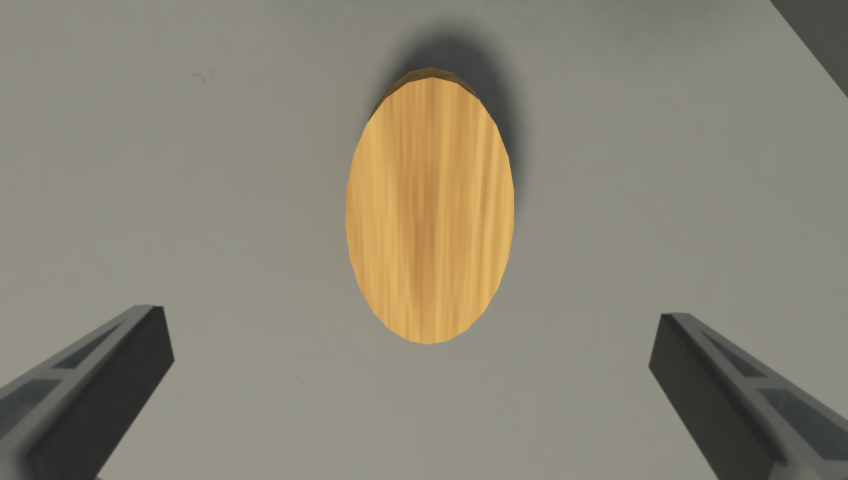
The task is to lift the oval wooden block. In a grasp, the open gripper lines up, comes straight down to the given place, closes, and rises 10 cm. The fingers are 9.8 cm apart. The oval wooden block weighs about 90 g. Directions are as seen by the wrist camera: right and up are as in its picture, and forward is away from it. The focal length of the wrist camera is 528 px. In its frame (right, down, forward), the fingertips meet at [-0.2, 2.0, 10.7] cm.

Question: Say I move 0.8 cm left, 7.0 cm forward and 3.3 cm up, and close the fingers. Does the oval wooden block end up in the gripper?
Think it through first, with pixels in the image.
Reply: Open fingertips: [246, 198] and [538, 203]
Their height above the table: 4.3 cm
Way in: clear.
Between the pads: nothing. They close 1.3 cm short of it.
Answer: No.
